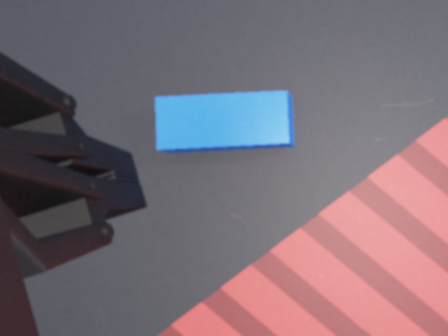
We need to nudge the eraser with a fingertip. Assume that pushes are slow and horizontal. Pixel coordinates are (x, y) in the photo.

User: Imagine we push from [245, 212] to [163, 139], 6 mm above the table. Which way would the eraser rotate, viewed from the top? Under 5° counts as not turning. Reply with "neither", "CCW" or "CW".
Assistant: CW
